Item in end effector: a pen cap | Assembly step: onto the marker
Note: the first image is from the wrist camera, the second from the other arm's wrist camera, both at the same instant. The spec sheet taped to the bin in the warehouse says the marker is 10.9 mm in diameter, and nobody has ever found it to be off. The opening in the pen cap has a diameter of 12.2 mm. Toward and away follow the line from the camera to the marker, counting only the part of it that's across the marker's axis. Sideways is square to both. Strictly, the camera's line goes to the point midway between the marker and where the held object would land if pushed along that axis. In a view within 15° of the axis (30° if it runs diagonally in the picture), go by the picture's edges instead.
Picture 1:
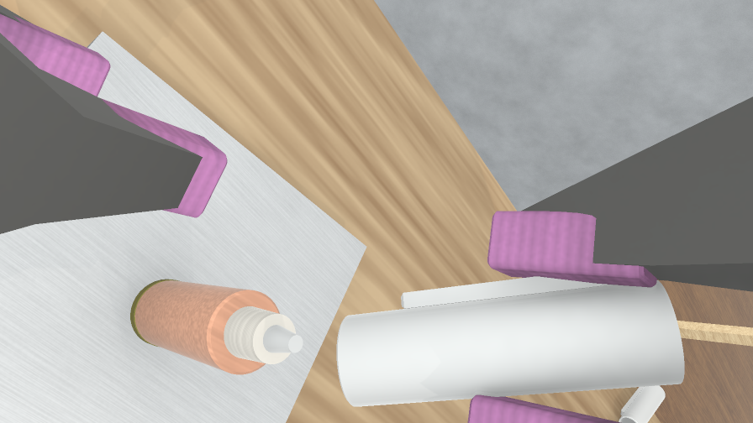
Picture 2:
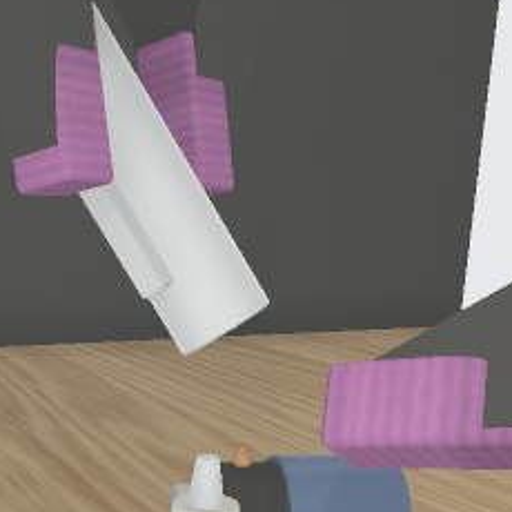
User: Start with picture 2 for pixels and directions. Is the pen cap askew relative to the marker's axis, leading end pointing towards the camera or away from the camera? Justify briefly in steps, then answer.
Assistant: If it were straight, the pen cap would be seen about 83° from end-on
It's seen about 87° from end-on
Its back end leans 87 - 83 = 4° away from the camera, so its leading end points towards the camera
=> towards

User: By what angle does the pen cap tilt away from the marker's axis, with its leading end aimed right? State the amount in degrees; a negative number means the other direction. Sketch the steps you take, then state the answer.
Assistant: Leading end at (226, 329)
30 mm back along its center line: (113, 140)
If it were straight, that would be at (237, 99)
The difference has a component of 123.1 px left
At about 7.48 px/mm, that's 123.1 / 7.48 = 16.5 mm
Its back end leans asin(16.5 / 30) = 33° that way, so its leading end points right
=> 33

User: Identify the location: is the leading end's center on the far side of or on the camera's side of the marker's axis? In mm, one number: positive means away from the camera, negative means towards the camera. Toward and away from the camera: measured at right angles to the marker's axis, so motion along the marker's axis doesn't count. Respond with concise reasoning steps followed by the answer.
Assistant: Picture 2: leading end at (226, 329), marker at (207, 456)
Picture 1: leading end at (351, 360), marker at (295, 343)
Let g be the gap along the axis, d the offset away from picture 2's camera, and s the offset to the right in picture 2
s ≈ 1.9 mm
In picture 2 it looks 17.9 mm out along the axis: 0.96 g + 0.27 d = 17.9
In picture 1 it looks 0.4 mm across the axis (down is positive): 0.77 d + 0.63 s = 0.4
Solving: g = 18.9 mm, d = -1.0 mm
=> -1.0
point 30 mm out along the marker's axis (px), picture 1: (411, 371)
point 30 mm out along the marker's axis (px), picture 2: (216, 248)
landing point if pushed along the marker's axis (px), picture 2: (220, 459)
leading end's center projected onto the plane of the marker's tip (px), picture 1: (286, 343)

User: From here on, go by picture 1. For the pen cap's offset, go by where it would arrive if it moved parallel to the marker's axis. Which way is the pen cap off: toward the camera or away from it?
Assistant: Toward the camera, 2.1 mm.

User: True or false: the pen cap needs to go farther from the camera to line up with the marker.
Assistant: True
